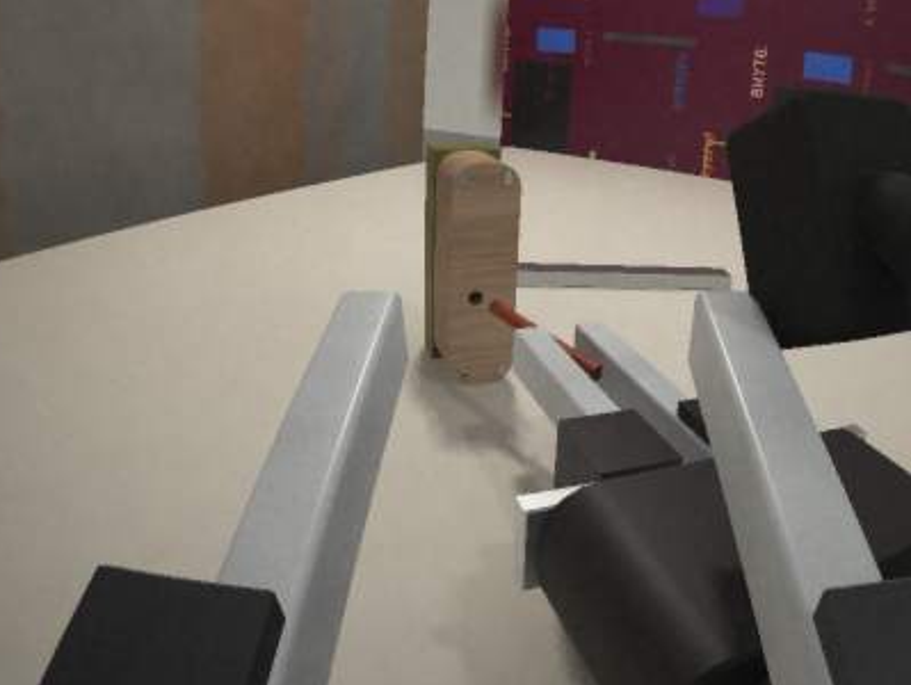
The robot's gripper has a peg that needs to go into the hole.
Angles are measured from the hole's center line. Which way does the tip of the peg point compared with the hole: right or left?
Left
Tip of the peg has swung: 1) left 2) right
1
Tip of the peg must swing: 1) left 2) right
2
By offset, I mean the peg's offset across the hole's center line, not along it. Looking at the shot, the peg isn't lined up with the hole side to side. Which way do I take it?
Left
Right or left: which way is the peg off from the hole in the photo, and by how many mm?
Right, 2 mm
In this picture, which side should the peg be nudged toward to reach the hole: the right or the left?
It should be nudged toward the left.
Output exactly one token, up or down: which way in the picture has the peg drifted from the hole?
up
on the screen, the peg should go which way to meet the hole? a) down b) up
a
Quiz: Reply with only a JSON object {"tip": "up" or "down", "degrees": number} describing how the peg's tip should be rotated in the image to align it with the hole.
{"tip": "down", "degrees": 5}
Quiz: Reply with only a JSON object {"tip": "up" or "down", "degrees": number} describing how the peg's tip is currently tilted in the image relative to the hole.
{"tip": "up", "degrees": 5}
